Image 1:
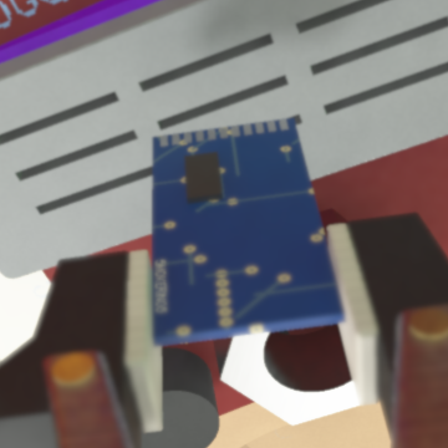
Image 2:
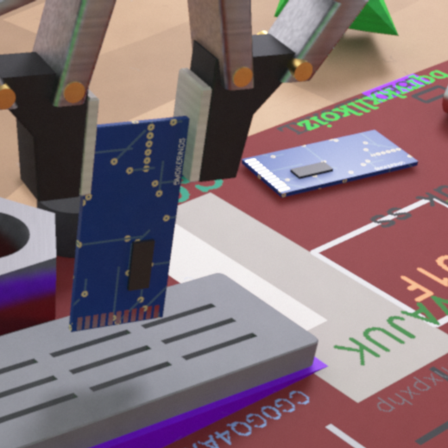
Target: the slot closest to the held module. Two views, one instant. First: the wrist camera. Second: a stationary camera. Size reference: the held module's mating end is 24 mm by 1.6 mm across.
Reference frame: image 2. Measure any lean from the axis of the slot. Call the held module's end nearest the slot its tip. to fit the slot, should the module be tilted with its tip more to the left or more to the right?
left
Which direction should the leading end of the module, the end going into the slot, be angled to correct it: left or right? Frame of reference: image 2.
left
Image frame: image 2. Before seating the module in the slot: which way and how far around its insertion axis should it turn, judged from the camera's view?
counterclockwise 14°
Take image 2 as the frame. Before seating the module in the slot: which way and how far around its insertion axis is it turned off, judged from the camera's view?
clockwise 14°
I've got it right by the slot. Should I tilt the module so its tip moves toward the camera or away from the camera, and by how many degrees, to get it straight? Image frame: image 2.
Tip toward the camera, 2°
